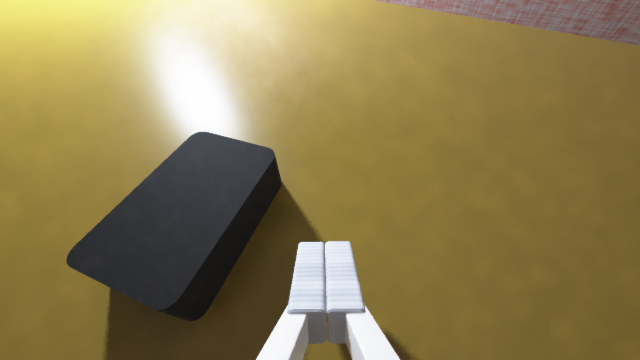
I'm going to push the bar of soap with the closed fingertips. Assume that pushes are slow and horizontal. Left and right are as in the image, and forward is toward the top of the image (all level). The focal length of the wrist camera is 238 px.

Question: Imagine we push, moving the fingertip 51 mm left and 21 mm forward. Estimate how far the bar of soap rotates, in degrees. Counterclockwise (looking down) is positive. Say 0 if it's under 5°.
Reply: 0

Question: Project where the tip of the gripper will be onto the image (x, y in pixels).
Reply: (220, 212)

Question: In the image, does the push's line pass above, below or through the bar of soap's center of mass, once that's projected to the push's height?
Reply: Through it

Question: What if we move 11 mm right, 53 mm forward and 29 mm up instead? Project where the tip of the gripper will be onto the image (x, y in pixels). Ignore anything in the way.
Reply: (345, 122)
